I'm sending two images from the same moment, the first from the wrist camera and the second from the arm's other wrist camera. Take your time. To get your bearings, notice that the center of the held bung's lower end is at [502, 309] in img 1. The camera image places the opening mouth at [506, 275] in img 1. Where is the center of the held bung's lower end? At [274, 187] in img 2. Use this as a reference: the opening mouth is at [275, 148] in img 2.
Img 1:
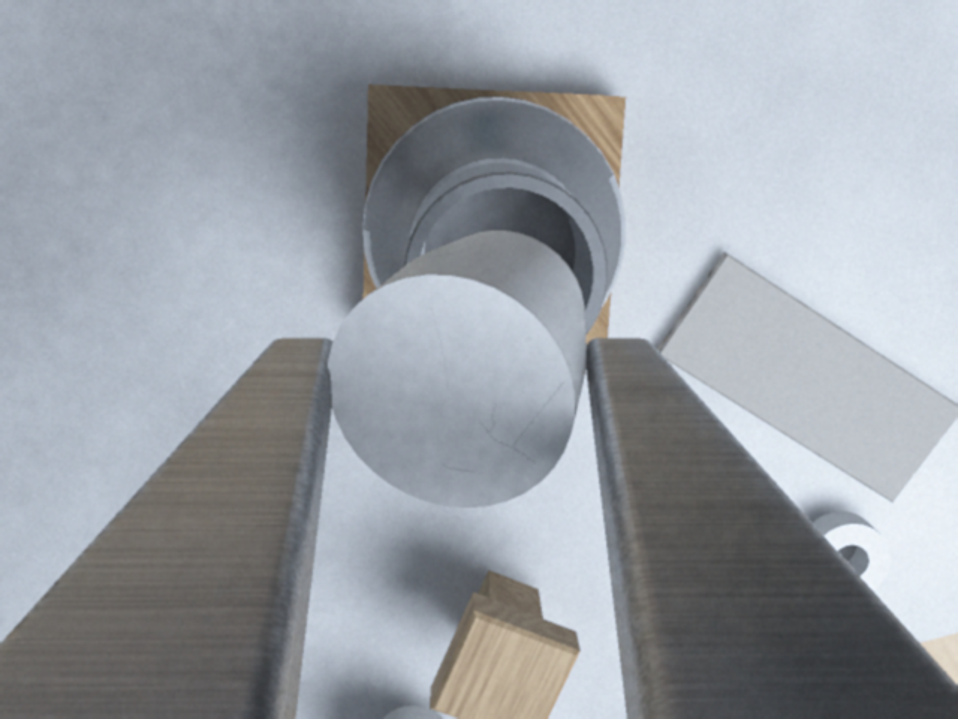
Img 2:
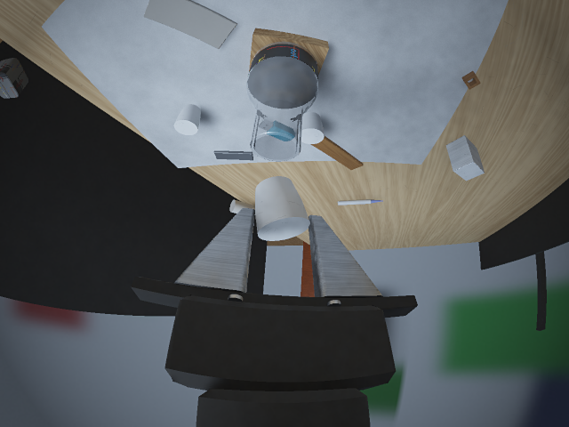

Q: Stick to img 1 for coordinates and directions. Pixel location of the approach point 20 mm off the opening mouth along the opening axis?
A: [512, 299]
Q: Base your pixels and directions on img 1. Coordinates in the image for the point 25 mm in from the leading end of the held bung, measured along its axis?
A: [449, 393]
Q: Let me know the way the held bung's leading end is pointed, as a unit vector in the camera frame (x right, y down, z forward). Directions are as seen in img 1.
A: [0.24, -0.39, 0.89]
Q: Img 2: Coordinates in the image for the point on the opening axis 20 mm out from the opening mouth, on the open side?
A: [272, 177]
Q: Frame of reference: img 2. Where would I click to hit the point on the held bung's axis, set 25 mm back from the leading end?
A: [283, 228]
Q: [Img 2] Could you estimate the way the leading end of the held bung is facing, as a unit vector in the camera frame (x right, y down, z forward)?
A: [-0.22, -0.87, 0.43]
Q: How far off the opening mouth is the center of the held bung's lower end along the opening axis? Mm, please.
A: 26.3 mm
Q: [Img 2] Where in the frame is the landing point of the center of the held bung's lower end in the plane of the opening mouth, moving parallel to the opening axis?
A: [277, 148]
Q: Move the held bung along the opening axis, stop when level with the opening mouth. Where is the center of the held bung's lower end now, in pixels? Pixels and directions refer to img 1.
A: [496, 277]
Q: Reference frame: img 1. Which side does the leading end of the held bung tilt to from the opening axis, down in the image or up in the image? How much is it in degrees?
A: Up, 10 deg
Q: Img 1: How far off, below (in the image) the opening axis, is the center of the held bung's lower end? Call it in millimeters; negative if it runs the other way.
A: 0.2
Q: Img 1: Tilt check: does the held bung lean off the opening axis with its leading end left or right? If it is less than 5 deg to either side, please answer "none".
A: Right
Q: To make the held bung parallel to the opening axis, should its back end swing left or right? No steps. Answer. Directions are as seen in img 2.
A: Left
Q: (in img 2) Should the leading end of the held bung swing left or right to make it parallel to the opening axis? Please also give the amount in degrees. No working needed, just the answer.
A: Right, 16 deg
